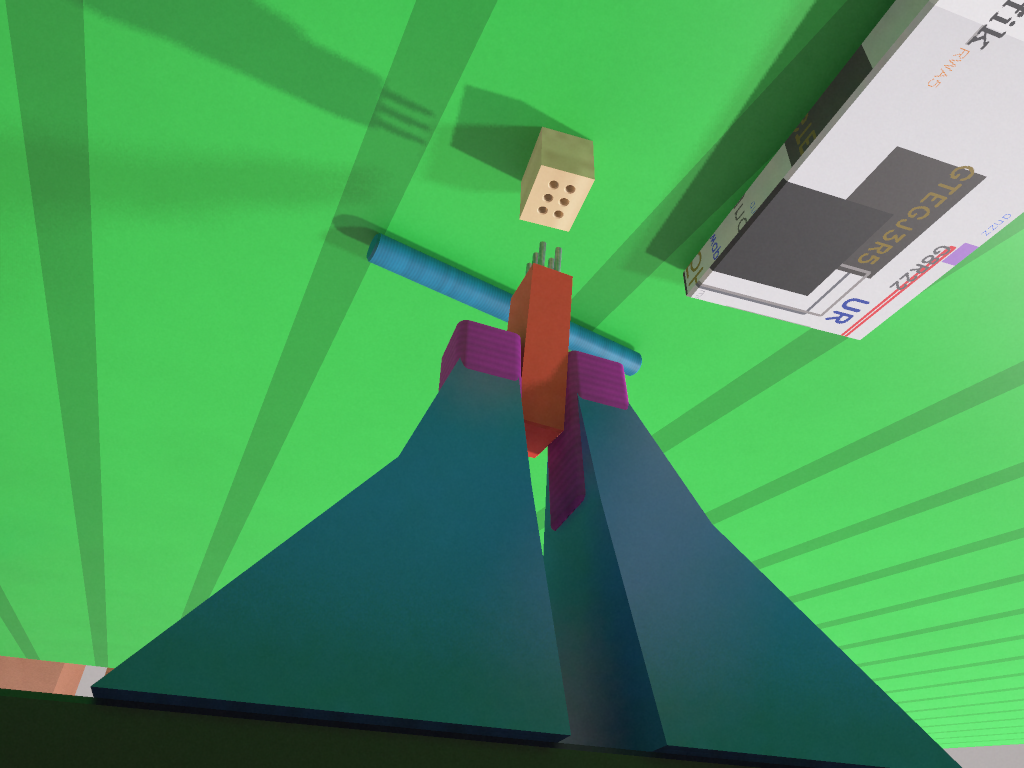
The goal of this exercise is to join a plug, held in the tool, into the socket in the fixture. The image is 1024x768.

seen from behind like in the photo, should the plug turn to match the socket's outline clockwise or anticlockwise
anticlockwise
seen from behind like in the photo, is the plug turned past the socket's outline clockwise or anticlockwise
clockwise
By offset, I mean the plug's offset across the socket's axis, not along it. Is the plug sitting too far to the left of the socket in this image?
Yes
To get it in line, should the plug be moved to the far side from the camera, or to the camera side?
To the camera side, 5.3 mm.
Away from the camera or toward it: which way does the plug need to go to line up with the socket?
toward
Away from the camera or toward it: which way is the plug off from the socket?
away
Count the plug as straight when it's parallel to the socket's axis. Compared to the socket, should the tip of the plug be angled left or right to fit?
Left.
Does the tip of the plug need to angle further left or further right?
Further left
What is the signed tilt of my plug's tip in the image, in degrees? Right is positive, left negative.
3.2°
